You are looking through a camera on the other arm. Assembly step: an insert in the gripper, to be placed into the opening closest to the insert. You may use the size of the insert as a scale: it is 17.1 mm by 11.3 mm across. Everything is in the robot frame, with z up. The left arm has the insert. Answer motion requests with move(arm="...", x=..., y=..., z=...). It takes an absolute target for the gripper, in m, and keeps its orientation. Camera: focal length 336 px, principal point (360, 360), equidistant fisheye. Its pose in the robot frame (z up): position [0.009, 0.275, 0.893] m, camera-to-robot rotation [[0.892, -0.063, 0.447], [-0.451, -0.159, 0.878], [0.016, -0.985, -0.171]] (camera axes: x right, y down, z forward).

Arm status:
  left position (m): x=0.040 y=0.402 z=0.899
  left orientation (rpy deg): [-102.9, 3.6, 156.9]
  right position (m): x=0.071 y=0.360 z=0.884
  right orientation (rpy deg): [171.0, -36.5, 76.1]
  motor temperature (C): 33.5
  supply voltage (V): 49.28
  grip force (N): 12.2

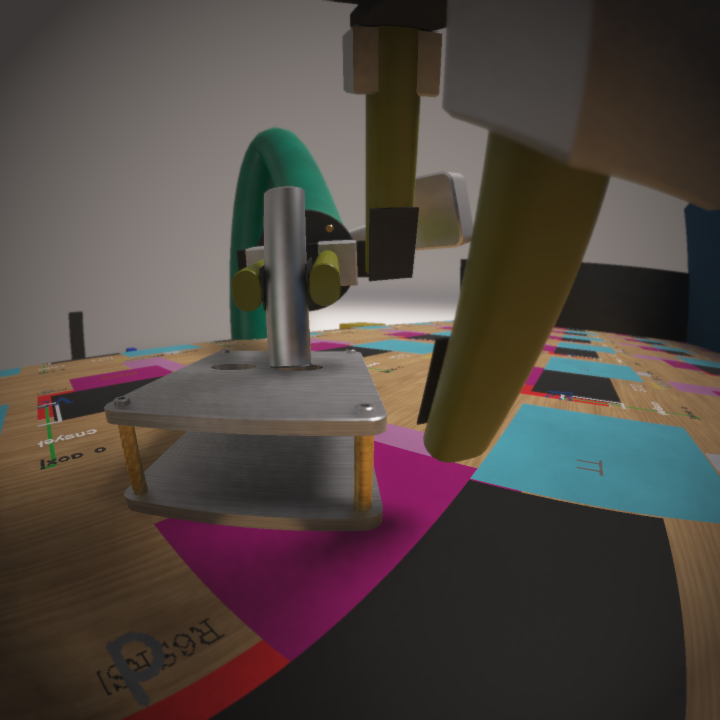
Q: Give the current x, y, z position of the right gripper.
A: x=0.071 y=0.360 z=0.884
